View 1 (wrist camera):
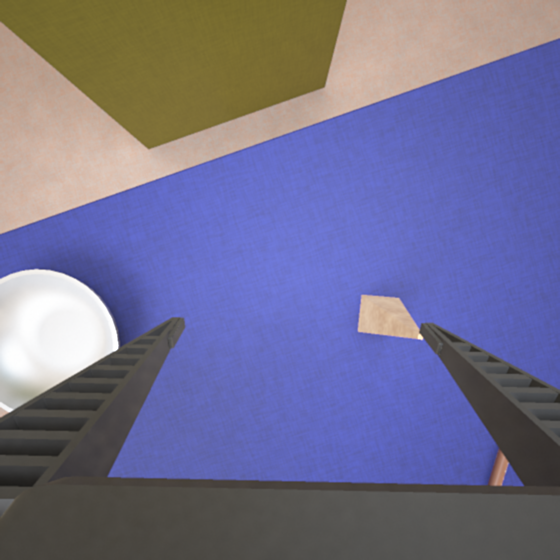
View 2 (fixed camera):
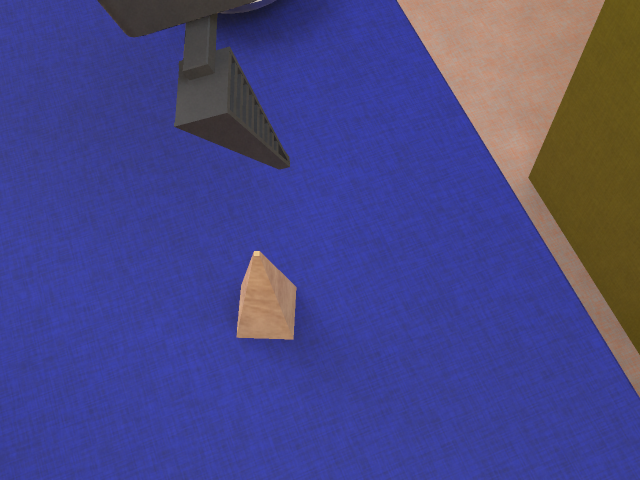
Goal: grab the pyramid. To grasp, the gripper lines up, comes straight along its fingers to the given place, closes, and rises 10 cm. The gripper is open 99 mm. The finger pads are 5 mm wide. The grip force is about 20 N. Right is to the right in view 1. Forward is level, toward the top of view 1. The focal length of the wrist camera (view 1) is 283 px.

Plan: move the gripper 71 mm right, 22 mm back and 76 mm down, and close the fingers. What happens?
It's held firmly, and lifts cleanly.

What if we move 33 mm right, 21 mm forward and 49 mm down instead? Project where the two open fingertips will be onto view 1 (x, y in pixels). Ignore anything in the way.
(268, 270) and (435, 273)

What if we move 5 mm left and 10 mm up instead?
(163, 327) and (417, 332)

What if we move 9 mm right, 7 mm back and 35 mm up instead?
(175, 370) and (504, 378)

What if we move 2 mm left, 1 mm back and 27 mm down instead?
(199, 313) and (390, 317)
